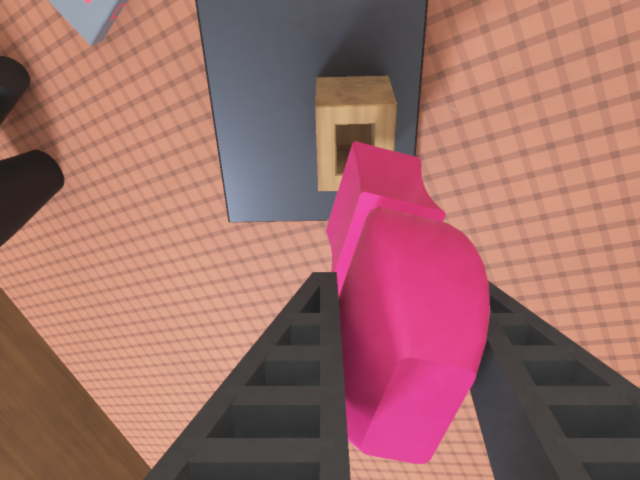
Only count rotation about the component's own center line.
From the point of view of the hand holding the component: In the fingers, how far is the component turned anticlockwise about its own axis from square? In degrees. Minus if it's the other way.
-15
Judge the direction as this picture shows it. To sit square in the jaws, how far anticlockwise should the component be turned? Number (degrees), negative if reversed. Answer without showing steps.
15
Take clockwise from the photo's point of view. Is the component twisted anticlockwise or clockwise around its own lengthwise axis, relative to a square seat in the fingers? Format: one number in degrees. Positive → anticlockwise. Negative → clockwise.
-15
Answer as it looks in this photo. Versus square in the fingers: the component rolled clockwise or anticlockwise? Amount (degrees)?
Clockwise, 15°
